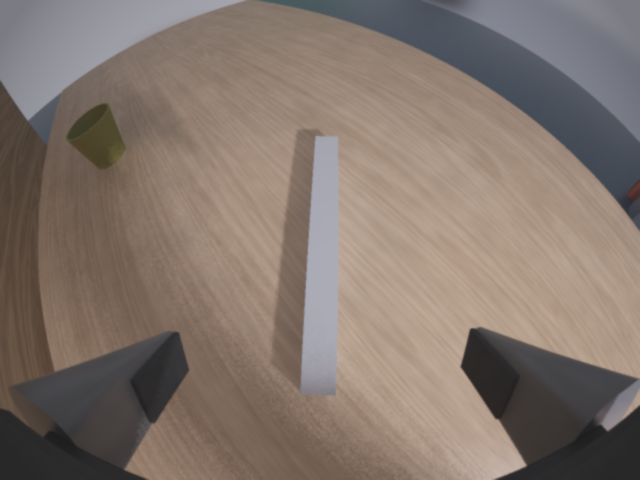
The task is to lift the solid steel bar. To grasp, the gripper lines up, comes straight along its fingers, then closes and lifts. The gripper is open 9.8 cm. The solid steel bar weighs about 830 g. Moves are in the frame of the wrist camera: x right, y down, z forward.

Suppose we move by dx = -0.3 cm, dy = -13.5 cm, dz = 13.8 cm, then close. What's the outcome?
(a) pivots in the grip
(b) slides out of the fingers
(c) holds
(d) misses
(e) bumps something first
d
